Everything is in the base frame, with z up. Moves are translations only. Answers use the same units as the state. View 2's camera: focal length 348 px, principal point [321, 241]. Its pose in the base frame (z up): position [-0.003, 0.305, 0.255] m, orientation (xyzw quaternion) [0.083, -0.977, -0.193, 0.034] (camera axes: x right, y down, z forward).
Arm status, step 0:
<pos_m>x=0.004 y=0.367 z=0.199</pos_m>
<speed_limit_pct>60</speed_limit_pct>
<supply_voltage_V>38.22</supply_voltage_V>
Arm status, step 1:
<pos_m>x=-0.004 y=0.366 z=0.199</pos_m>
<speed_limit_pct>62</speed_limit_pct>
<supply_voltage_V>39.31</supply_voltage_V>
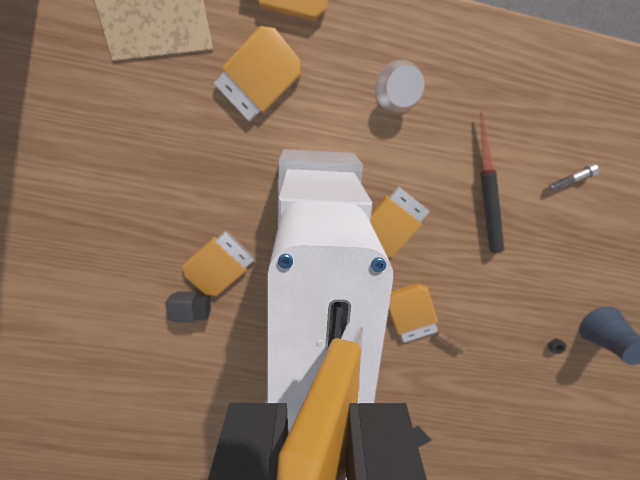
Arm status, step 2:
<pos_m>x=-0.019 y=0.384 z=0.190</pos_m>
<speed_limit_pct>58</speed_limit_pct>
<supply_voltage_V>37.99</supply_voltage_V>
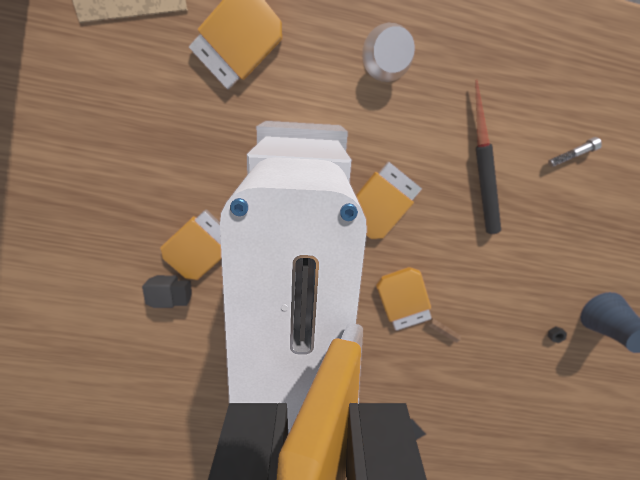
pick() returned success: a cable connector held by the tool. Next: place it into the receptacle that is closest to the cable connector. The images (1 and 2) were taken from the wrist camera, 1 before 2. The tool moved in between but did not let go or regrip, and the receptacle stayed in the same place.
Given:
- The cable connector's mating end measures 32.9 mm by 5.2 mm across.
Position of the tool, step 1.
x=-0.004 y=0.366 z=0.199
